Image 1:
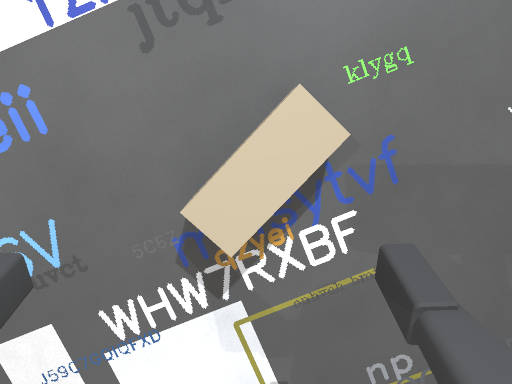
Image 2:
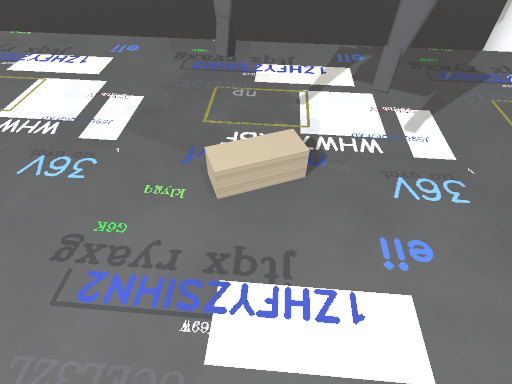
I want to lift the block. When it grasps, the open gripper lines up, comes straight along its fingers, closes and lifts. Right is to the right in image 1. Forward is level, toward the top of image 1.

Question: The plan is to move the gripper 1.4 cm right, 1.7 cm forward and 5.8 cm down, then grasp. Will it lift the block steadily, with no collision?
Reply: Yes.

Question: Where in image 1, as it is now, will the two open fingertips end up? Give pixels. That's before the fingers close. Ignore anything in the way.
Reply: [155, 163] and [361, 159]

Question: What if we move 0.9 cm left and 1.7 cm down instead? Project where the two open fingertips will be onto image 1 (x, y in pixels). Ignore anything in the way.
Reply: [32, 245] and [320, 238]

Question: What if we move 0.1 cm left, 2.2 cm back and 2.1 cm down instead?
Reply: [80, 314] and [344, 307]
